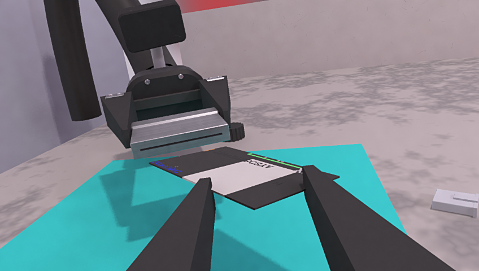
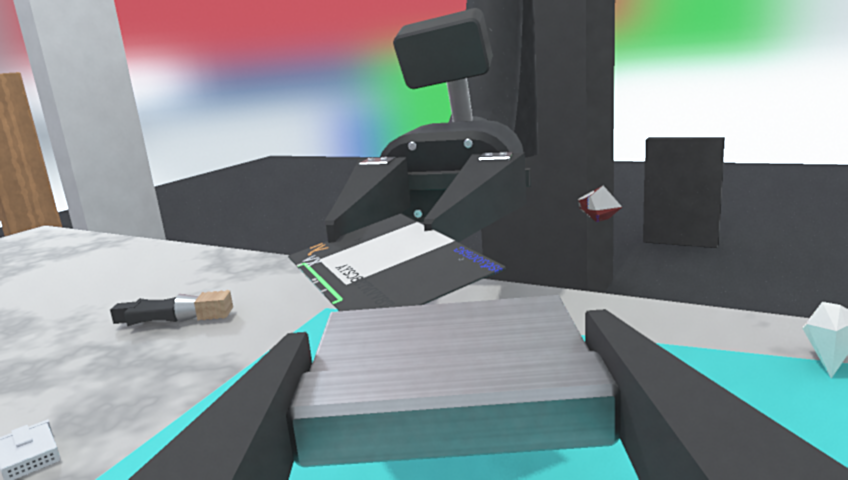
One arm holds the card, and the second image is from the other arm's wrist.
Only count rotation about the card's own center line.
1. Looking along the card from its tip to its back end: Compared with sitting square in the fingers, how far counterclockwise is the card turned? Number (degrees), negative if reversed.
8
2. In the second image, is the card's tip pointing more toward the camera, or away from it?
Toward
